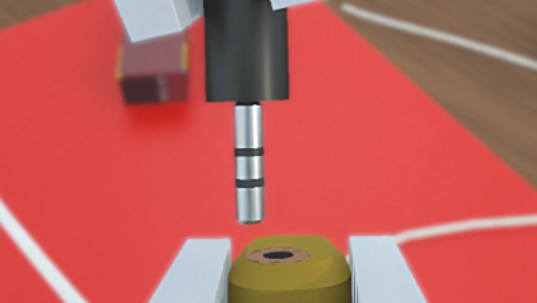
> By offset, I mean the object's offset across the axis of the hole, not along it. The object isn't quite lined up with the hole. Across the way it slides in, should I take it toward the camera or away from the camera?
away
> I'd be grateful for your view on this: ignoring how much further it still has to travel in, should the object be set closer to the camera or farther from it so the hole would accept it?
farther
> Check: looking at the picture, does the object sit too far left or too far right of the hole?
Too far left
